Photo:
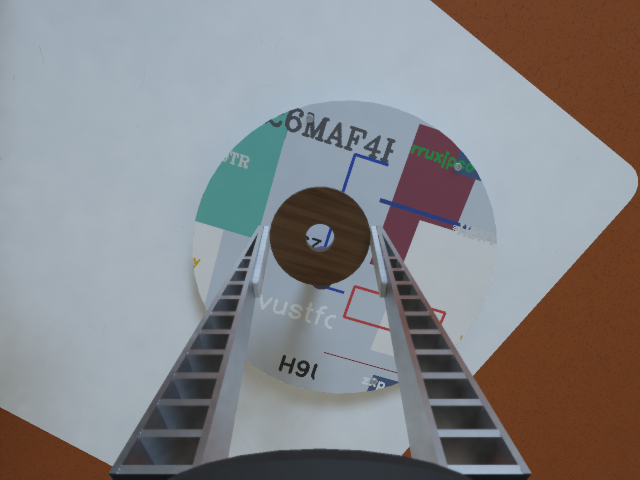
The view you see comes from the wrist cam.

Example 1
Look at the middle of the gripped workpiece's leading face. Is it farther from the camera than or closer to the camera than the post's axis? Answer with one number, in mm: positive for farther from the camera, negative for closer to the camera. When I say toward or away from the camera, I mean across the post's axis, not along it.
-25.7

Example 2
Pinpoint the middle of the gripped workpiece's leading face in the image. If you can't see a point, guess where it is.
[320, 235]

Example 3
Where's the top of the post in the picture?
[321, 279]

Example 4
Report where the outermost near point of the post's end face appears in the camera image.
[321, 268]

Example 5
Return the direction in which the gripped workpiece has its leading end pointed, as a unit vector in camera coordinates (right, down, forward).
[0.00, -0.24, 0.97]

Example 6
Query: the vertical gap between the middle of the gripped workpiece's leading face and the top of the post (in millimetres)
14.3

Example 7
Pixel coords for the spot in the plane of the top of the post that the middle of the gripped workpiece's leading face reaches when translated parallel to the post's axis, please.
[320, 228]
